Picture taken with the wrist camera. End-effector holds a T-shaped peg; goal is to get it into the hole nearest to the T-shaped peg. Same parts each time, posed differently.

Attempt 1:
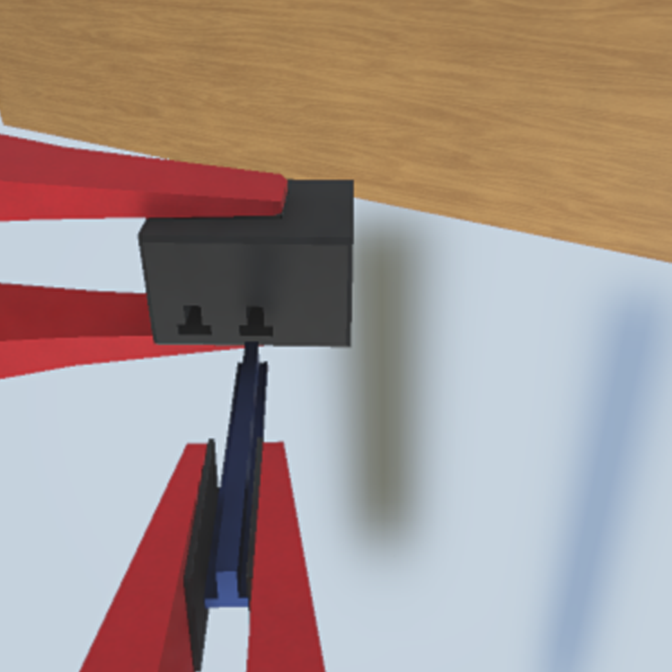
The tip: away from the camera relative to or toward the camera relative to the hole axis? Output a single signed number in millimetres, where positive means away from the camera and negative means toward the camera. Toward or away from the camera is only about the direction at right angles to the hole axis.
4.0
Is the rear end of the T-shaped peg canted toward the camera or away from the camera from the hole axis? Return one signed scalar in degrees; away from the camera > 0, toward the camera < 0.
-7.9
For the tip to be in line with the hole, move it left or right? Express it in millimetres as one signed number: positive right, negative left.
-0.8

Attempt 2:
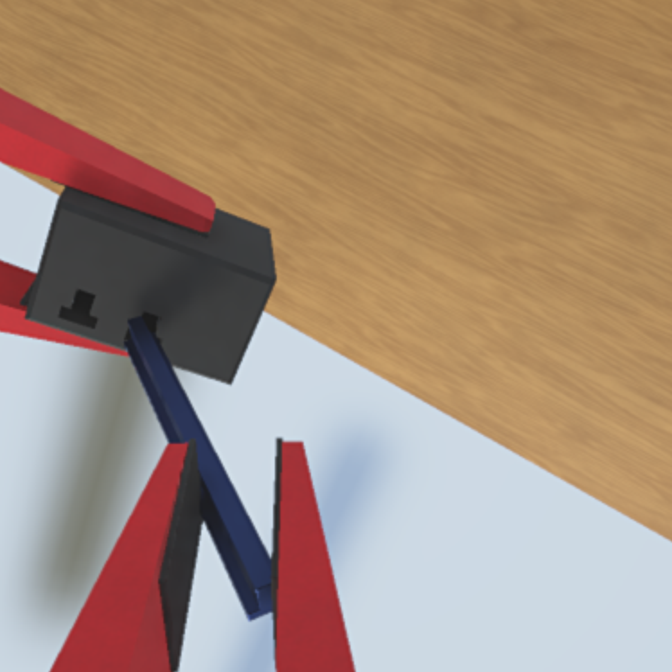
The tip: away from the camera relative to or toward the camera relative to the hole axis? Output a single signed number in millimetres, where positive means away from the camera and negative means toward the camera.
-0.7
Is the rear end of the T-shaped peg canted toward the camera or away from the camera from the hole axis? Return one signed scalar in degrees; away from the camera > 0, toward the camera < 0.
2.4
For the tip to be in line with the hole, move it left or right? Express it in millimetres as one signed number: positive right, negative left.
2.0

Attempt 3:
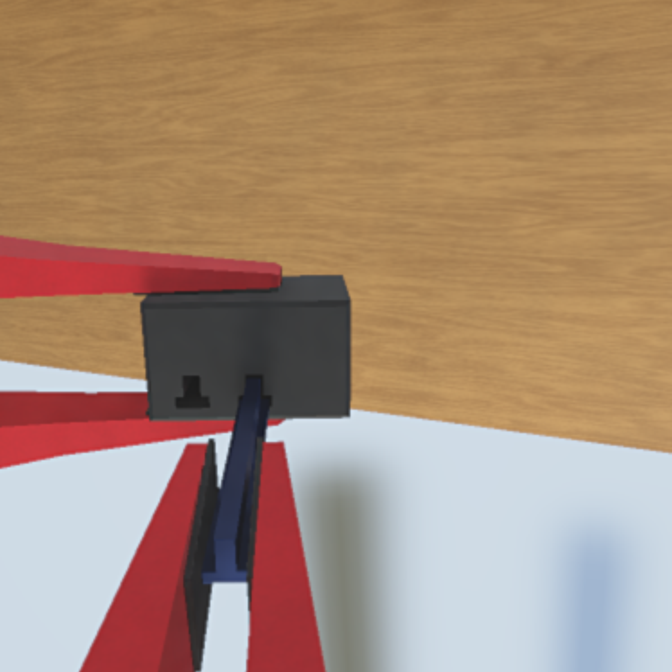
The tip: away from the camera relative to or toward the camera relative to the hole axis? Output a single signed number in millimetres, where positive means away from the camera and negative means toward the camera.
0.4
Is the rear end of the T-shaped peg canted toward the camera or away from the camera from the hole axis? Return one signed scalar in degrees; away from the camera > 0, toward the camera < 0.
0.0
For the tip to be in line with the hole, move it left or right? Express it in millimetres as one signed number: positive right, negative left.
0.1
